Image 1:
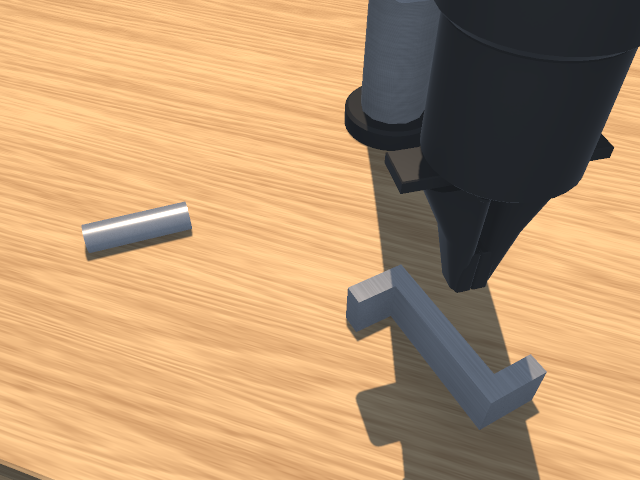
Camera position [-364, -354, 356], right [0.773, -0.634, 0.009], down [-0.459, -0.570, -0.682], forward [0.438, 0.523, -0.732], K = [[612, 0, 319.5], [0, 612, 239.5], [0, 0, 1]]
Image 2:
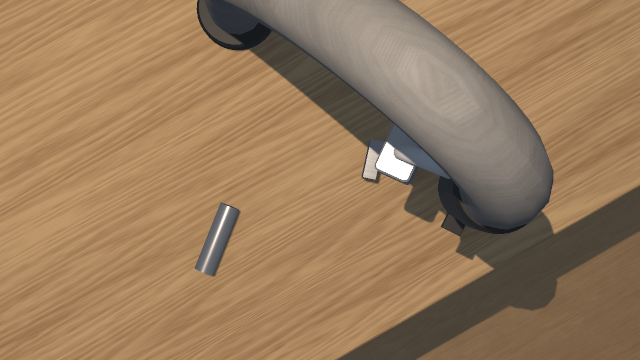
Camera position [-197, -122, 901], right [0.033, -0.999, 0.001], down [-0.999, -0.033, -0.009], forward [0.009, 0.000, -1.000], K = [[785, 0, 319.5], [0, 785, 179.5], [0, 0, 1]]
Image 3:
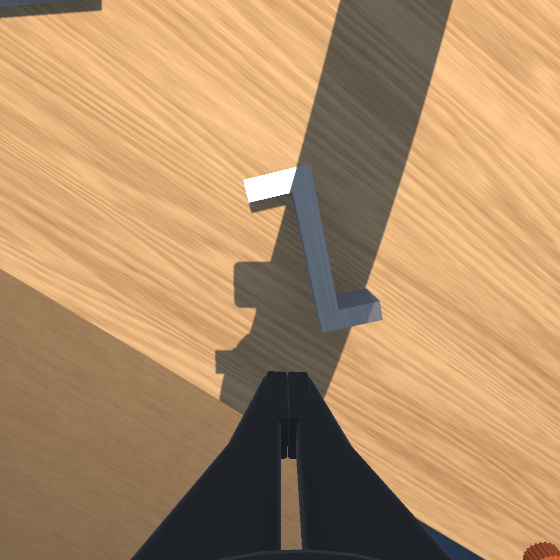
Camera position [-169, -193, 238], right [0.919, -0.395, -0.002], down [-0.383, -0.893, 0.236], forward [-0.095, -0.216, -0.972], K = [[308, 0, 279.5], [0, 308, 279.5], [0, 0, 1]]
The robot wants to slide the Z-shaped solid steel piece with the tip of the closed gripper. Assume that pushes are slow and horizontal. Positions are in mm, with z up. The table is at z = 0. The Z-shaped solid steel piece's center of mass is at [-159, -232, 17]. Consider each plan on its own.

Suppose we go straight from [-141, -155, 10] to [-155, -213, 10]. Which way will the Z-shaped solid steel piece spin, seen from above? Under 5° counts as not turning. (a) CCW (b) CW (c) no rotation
c

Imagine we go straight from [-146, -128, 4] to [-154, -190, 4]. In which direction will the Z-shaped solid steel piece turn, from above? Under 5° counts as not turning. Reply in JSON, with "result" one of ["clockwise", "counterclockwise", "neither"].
{"result": "neither"}

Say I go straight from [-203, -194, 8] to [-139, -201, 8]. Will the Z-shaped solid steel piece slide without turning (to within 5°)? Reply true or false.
false

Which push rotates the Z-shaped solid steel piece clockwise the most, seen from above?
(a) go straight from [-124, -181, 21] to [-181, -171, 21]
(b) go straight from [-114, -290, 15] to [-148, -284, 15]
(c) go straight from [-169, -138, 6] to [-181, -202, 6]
(b)

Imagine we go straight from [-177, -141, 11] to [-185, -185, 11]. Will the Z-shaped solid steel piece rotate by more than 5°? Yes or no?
Yes
